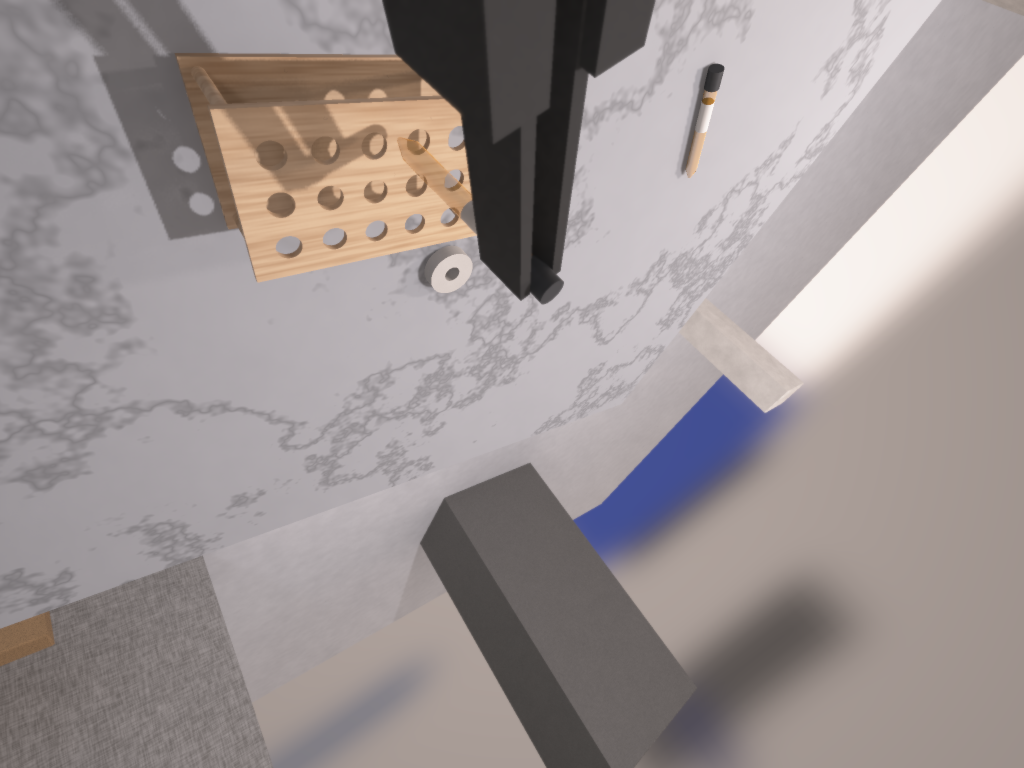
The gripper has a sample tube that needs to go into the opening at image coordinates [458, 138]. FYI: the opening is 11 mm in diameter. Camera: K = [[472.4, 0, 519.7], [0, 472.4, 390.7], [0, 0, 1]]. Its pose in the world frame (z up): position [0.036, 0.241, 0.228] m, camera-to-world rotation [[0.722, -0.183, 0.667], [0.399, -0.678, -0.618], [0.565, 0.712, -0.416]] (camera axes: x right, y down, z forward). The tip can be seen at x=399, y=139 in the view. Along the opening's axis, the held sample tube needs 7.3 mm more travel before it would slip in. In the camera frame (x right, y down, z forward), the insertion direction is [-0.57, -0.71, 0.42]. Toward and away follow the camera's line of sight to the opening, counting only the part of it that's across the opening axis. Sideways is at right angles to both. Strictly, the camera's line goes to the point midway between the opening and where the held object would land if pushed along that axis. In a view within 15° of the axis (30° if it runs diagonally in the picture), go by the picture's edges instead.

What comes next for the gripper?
Tilt the sample tube's rear end 10.7 deg nearer to the camera, pivoting on its tip. Shift the sample tube 17.5 mm to the right and 27.6 mm further from the camera. Then slide it straight in.
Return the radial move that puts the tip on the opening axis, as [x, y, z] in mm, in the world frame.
[32.5, 2.6, 0.0]
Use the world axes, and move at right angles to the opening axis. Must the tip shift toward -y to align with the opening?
no
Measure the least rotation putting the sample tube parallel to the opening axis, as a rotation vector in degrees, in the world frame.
[-4, -10, 0]
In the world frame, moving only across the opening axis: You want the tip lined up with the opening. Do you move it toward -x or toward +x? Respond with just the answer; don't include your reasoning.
+x
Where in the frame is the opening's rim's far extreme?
x=465, y=146
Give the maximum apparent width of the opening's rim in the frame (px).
26 px
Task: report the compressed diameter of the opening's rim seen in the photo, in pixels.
20 px
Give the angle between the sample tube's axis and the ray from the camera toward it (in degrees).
46.6 deg
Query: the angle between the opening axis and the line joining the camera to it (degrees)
40.3 deg
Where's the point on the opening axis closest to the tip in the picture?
x=466, y=146
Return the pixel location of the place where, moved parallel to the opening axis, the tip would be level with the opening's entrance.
x=391, y=131
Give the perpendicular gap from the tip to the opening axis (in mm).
32.6 mm
